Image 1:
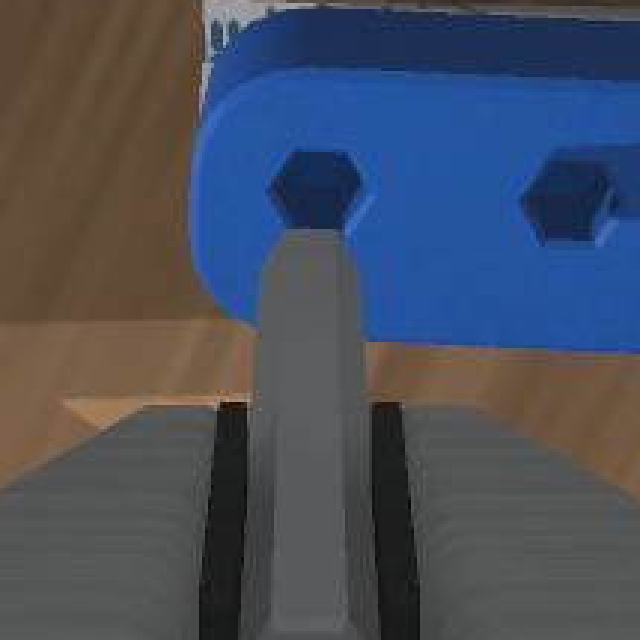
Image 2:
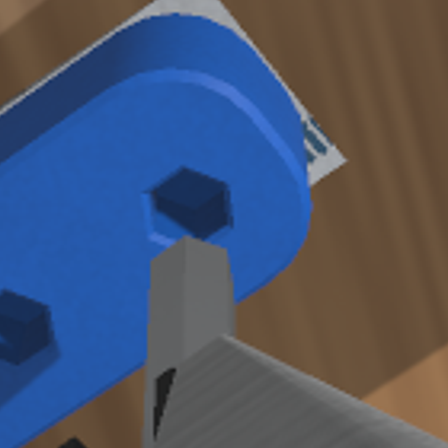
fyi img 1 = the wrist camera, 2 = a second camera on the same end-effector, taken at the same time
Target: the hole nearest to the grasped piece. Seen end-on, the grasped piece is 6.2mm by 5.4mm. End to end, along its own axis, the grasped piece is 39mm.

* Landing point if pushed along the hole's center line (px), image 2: (194, 207)
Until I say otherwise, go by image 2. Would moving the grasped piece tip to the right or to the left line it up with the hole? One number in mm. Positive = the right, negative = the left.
-0.5
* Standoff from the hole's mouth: 10.9 mm
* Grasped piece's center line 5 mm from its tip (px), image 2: (192, 307)
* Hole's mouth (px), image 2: (187, 211)
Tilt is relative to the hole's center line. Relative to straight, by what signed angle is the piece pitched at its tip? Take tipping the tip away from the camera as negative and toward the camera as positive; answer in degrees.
+2°
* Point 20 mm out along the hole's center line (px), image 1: (317, 341)
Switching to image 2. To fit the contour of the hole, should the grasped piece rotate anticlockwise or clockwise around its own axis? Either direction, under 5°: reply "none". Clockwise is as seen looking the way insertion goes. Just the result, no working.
none
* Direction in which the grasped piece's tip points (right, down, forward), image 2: [0.00, -0.37, 0.93]
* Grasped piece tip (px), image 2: (192, 271)
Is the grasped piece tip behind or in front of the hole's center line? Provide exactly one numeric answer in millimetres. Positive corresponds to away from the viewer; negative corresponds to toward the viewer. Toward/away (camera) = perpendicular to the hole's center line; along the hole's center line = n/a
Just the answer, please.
-0.4
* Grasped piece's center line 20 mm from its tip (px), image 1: (309, 432)
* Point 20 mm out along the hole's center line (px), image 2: (182, 338)
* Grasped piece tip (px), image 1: (309, 266)
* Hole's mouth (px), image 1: (321, 193)
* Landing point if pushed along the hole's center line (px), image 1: (312, 193)
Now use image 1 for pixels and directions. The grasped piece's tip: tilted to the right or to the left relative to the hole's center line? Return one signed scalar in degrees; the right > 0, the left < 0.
-1
